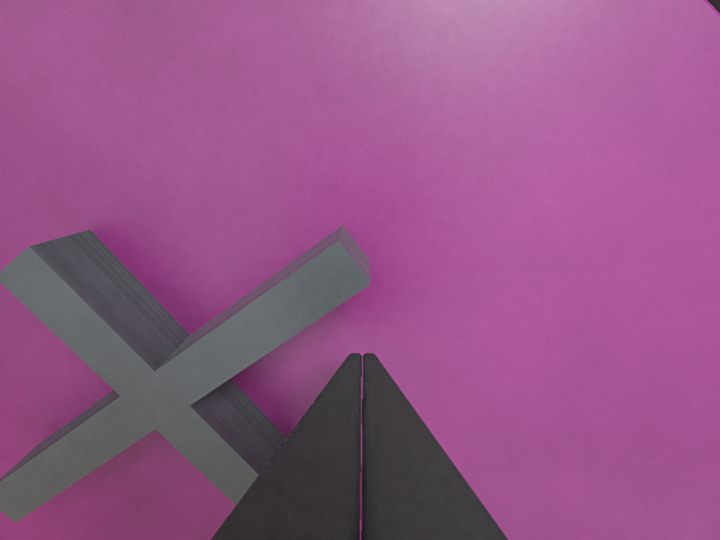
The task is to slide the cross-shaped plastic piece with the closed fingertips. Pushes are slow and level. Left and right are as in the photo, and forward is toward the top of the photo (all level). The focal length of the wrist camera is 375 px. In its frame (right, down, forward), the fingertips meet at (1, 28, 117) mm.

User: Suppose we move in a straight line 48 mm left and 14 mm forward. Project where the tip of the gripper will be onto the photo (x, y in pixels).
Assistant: (203, 319)

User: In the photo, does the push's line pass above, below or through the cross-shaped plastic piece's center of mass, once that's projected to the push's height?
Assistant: Above it

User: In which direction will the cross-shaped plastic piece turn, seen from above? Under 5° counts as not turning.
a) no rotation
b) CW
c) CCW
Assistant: c

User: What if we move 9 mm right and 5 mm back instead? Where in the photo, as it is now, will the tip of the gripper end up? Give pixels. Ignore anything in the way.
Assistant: (390, 374)

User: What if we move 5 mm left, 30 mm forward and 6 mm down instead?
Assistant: (344, 262)
